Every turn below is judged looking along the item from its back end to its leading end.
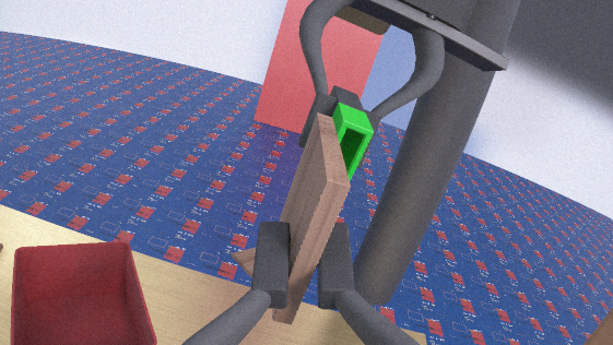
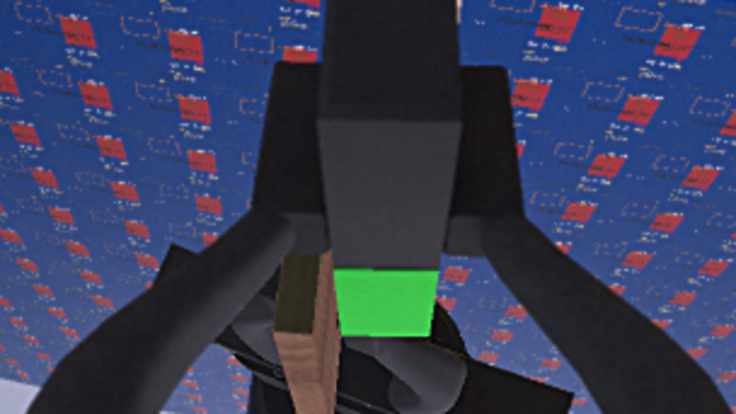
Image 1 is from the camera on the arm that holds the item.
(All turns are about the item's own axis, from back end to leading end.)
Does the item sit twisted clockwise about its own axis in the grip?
Yes
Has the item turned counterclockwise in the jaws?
No
